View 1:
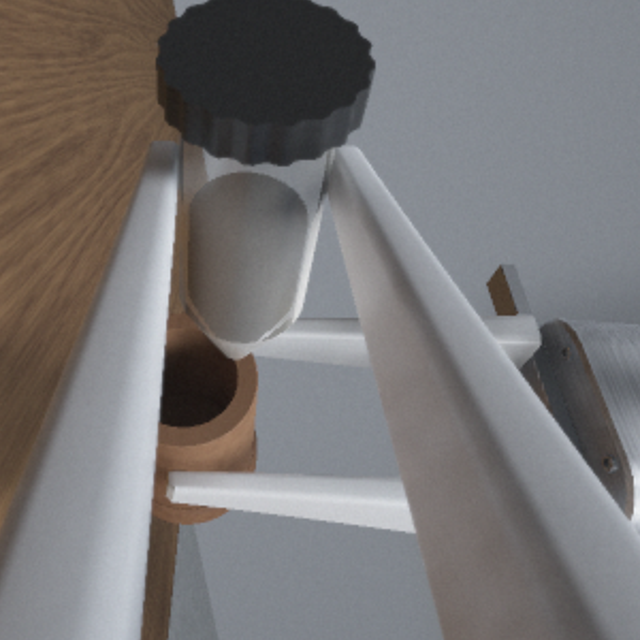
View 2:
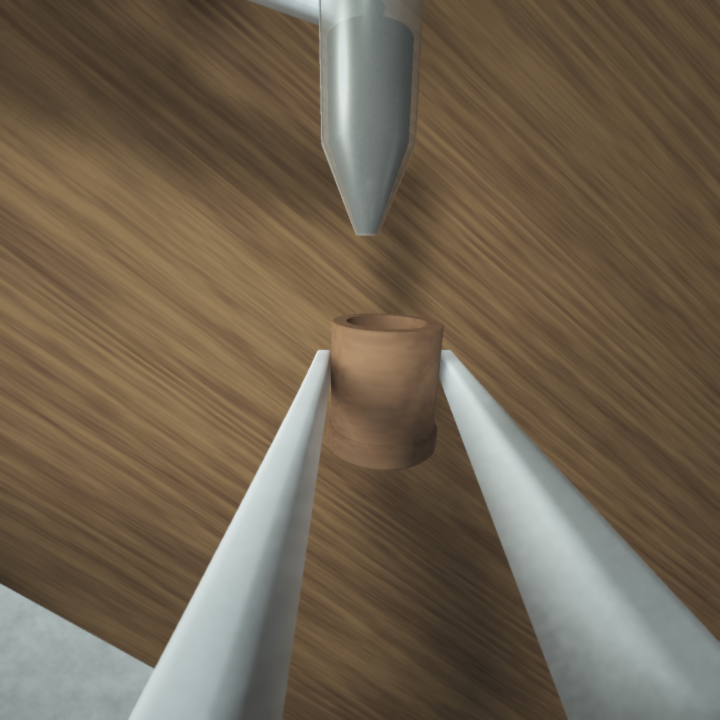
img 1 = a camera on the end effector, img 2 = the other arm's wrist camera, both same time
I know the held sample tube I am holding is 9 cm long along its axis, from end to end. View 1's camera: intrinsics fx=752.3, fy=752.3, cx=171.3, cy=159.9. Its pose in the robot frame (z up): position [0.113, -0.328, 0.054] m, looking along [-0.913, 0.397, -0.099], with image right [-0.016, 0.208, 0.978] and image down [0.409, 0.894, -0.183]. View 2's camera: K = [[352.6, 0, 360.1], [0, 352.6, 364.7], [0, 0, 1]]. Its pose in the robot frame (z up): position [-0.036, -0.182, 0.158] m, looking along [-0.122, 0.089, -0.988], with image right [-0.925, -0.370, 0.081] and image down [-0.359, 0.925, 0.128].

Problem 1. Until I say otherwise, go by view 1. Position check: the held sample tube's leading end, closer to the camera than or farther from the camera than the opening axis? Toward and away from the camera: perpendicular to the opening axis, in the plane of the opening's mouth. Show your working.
View 1: tip at (235, 346), opening at (183, 375)
View 2: tip at (367, 235), opening at (387, 321)
Let g be the gap along the axis, d the offset away from view 1's camera, and s the offset to the right in view 1
s ≈ 13.6 mm
In view 1 it looks 6.1 mm out along the axis: 0.49 g + 0.87 d - 0.05 s = 6.1
In view 2 it looks 26.7 mm out along the axis: 0.99 g + 0.01 d - 0.16 s = 26.7
Solving: g = 29.3 mm, d = -8.7 mm
Final answer: closer
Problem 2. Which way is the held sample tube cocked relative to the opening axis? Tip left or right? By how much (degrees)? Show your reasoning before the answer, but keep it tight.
Tip at (235, 346)
50 mm back along its center line: (248, 214)
If it were straight, that would be at (240, 210)
The difference has a component of 7.7 px right
At about 5.07 px/mm, that's 7.7 / 5.07 = 1.5 mm
Its tail end leans asin(1.5 / 50) = 2° that way, so its tip points left
Final answer: left, 2°
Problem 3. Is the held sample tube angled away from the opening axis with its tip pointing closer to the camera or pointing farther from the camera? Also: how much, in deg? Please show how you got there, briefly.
If it were straight, the held sample tube would be seen about 32° from end-on
It's seen about 31° from end-on
Its tail end leans 32 - 31 = 1° closer to the camera, so its tip points farther from the camera
Final answer: farther, 1°
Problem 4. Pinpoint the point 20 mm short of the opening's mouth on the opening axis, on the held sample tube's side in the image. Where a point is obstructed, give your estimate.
(181, 336)
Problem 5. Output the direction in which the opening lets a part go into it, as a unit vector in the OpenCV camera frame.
[0.04, 0.71, 0.70]
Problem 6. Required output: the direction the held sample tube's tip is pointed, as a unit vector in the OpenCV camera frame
[0.01, 0.70, 0.72]
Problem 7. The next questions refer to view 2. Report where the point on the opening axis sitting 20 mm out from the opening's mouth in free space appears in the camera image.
(390, 266)
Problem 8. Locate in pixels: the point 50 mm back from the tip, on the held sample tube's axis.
(370, 41)
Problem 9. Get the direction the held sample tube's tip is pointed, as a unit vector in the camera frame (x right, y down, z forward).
[-0.01, 0.95, 0.31]
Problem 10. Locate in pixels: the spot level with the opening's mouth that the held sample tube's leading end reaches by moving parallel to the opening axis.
(363, 327)
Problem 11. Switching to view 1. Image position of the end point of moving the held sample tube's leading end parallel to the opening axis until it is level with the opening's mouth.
(232, 404)
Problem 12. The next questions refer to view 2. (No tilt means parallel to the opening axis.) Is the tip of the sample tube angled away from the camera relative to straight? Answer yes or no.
yes
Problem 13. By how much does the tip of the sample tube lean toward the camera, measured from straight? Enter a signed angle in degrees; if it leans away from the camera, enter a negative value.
-2°
